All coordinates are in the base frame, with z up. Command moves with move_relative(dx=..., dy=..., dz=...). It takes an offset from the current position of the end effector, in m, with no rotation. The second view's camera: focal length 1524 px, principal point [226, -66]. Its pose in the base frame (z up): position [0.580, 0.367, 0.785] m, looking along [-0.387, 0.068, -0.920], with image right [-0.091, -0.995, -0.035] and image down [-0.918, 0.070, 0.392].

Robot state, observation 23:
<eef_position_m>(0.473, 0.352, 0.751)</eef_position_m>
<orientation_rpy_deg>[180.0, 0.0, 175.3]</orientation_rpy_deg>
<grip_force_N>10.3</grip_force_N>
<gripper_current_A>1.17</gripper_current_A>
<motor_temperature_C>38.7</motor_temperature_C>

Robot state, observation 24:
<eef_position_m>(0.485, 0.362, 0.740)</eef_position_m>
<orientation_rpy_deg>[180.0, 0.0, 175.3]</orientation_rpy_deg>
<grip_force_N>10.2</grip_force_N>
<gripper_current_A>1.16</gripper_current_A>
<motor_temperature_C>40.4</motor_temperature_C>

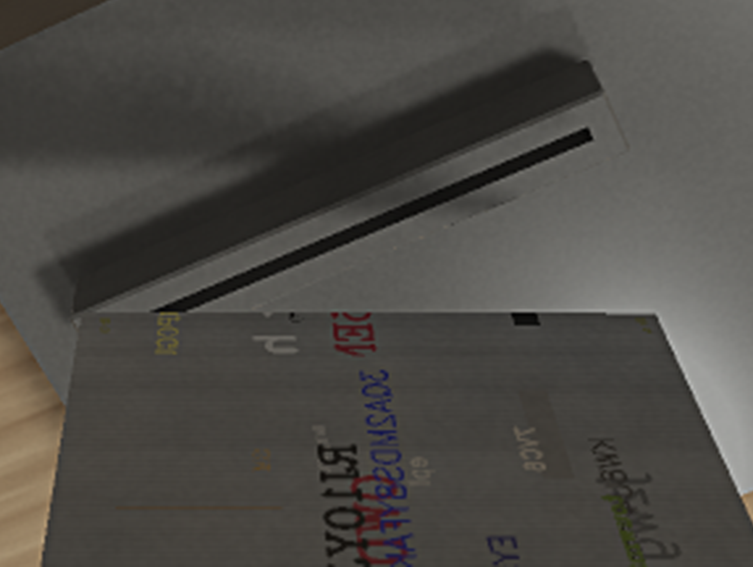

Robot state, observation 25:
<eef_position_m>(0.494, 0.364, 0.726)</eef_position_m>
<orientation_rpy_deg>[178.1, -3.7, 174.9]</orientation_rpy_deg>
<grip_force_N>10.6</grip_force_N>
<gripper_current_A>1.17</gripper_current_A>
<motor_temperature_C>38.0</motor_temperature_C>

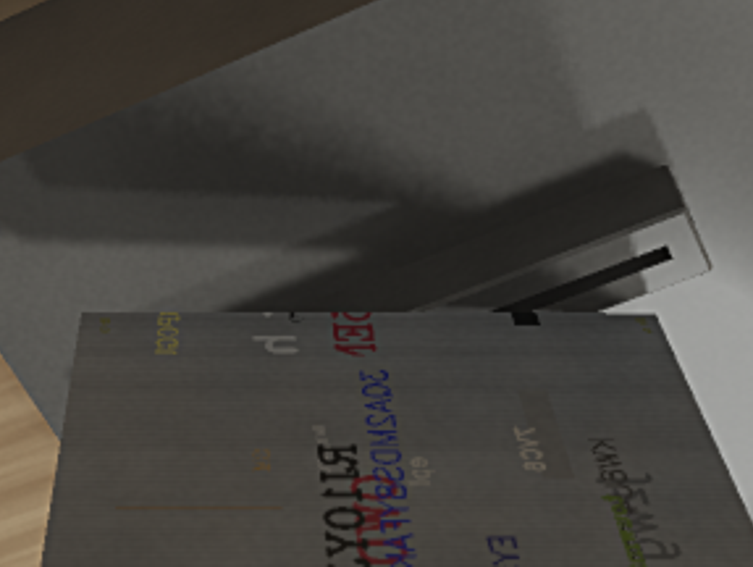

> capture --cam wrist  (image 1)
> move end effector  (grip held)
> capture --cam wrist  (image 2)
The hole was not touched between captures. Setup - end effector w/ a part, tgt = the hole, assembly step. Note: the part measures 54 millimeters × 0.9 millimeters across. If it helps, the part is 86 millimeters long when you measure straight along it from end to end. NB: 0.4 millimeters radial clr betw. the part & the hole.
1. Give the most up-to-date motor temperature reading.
38.0 C
